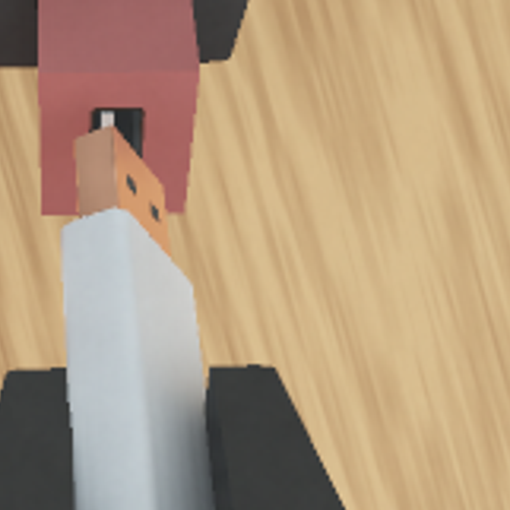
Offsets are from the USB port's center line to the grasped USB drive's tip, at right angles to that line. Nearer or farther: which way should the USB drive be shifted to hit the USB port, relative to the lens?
Farther

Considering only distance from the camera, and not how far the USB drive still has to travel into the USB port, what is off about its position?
It is too close to the camera

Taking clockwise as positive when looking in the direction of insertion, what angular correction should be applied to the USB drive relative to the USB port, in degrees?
28.7°

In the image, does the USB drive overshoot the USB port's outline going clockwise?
No.

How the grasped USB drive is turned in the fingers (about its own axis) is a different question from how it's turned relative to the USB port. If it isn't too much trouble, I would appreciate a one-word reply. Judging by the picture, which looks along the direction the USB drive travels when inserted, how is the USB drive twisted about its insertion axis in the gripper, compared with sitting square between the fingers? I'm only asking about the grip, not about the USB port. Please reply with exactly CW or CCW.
CCW

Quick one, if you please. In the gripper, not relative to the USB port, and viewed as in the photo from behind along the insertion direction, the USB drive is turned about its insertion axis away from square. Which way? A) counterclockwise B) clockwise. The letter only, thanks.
A
